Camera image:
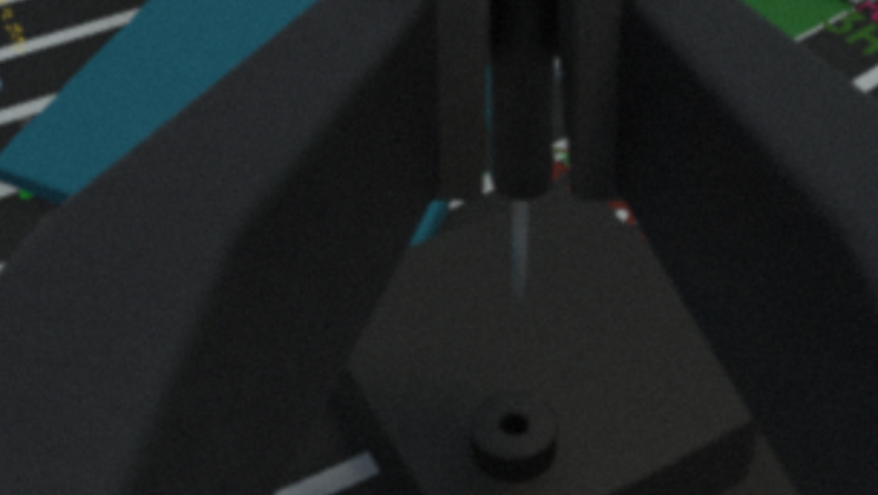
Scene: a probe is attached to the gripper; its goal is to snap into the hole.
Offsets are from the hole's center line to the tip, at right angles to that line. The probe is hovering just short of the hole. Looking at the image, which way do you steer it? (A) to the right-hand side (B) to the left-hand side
B
